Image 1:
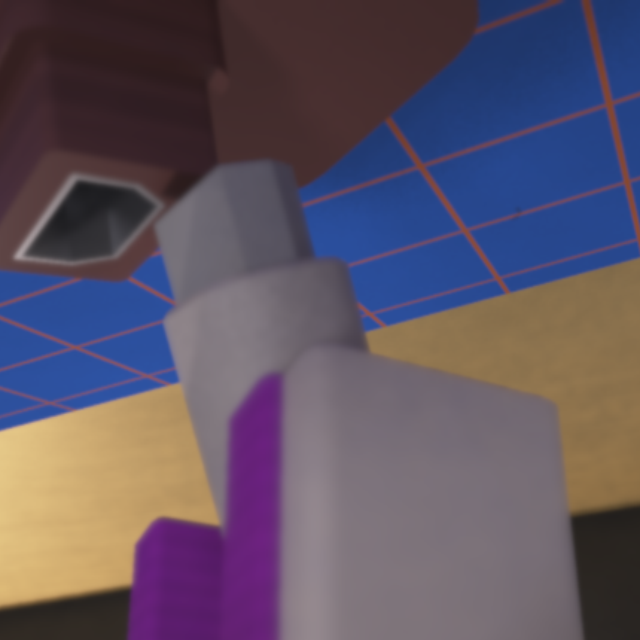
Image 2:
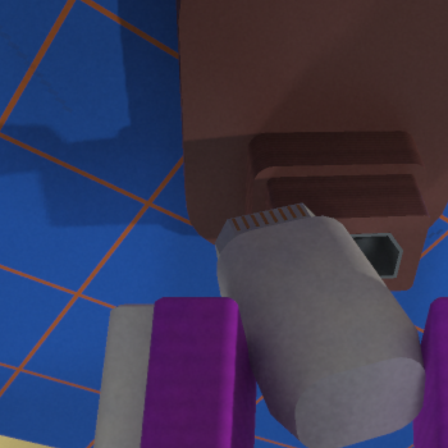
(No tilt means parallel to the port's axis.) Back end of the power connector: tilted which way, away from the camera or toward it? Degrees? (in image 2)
Toward the camera, 11°

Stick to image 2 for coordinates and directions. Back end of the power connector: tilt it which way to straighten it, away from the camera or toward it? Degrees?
Away from the camera, 11°

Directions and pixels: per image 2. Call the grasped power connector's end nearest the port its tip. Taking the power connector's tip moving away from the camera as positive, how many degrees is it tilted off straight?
11°

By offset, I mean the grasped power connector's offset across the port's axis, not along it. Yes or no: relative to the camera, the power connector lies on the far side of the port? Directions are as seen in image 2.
No

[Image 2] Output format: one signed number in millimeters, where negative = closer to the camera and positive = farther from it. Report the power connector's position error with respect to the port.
-10.3

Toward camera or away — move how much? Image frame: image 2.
10.3 mm away from the camera.

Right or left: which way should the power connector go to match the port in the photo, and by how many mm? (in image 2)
Right, 11.1 mm

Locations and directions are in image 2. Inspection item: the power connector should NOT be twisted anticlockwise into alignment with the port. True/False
True

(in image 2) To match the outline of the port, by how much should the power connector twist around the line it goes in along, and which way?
Clockwise, 7°.

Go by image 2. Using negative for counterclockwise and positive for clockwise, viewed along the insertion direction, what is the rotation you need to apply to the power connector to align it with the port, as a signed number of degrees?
+7°

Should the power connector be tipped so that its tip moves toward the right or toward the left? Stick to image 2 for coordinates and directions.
Its tip should move toward the right.

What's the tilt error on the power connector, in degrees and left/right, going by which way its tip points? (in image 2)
11° left
